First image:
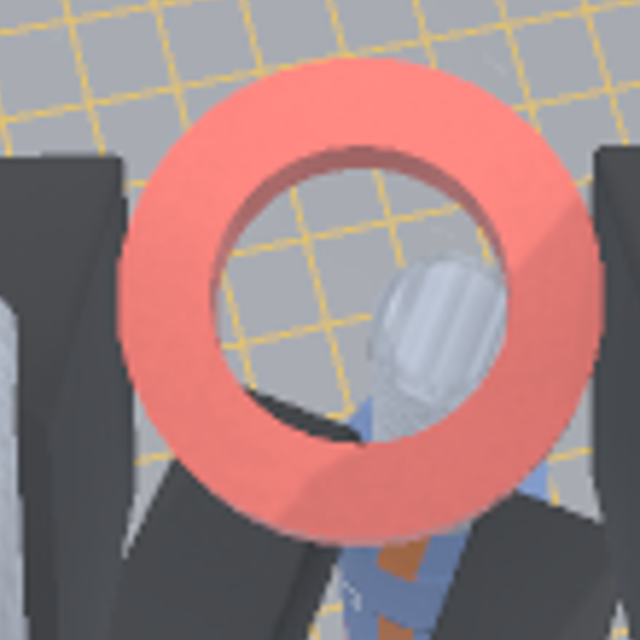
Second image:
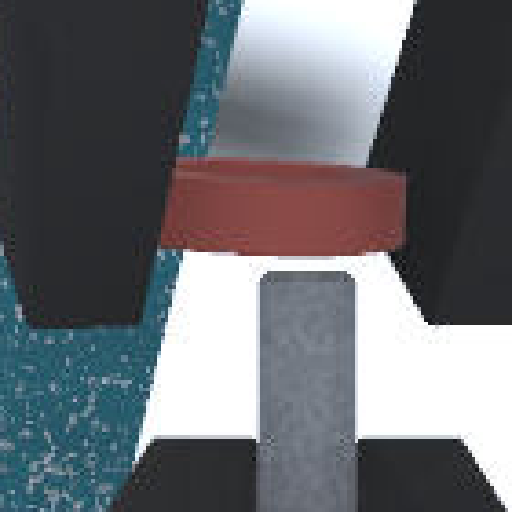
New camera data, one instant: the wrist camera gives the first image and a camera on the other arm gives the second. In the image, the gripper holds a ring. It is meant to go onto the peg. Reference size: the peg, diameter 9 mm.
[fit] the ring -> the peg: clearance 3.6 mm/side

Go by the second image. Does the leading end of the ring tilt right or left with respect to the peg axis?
Left
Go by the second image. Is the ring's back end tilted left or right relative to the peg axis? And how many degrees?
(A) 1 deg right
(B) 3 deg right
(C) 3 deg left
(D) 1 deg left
B
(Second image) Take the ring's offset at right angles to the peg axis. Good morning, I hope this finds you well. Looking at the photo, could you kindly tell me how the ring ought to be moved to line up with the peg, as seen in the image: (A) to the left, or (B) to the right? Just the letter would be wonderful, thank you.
B
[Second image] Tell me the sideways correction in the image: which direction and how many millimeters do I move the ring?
Right, 5 mm
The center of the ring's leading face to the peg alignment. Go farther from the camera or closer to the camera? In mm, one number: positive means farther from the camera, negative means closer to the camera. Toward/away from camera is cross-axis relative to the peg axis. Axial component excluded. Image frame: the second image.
2
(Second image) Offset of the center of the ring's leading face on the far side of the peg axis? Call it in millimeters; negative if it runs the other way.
-2
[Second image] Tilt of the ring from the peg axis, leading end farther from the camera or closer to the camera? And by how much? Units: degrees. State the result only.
Farther, 8 deg
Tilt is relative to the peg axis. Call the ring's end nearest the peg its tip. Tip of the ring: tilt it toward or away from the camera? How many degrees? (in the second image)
Toward, 8°
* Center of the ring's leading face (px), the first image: (362, 310)
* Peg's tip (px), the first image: (448, 322)
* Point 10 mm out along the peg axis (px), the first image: (452, 267)
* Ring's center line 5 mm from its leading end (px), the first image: (360, 295)
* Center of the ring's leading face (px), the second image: (256, 237)
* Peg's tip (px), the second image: (307, 269)
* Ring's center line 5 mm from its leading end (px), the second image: (258, 180)
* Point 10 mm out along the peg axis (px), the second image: (307, 158)
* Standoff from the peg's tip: 3 mm
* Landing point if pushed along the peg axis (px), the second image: (256, 269)
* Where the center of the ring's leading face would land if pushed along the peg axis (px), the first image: (362, 325)
